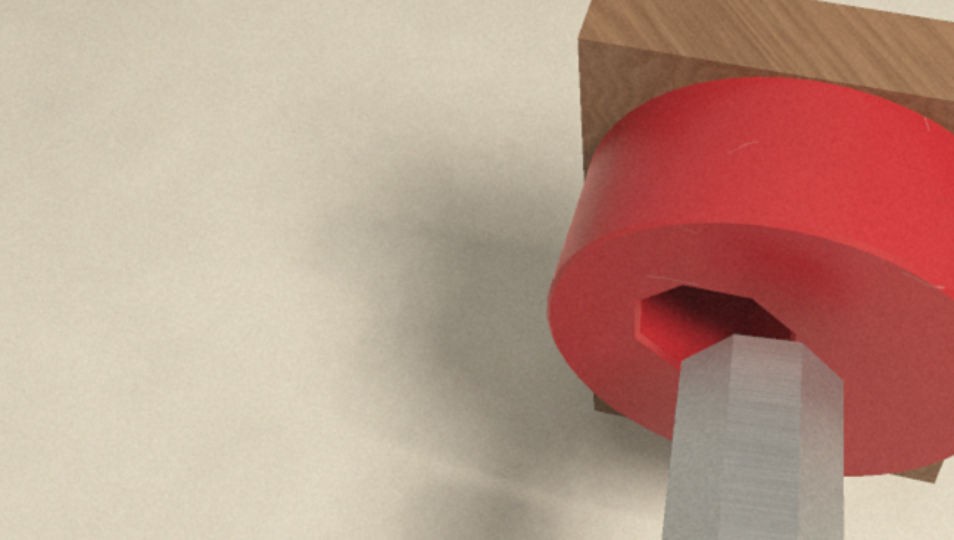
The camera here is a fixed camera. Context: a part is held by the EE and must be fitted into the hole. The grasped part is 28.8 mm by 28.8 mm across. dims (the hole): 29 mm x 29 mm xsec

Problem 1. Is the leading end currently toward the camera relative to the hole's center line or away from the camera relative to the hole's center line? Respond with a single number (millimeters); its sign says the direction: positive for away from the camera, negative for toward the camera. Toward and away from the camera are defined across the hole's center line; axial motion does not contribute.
-7

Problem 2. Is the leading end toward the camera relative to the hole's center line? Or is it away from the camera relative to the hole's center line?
toward

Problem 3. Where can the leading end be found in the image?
(758, 387)

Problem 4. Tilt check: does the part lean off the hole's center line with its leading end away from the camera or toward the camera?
away

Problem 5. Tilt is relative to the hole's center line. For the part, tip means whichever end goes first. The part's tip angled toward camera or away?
away

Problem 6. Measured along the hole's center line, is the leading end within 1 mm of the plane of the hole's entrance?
no

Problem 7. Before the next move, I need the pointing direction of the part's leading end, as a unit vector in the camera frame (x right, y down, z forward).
[0.13, -0.66, 0.74]

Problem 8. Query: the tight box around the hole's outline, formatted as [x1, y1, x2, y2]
[639, 290, 789, 378]

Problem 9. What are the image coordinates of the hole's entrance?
(713, 336)

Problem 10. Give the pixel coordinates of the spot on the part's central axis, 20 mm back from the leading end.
(753, 476)

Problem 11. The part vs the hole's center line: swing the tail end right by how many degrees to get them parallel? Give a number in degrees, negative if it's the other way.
-6

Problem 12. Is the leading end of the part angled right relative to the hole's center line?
no

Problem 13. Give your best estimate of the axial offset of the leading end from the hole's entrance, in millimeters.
13

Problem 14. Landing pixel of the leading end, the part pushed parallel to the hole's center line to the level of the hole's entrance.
(770, 328)

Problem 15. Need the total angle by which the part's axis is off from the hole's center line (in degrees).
13
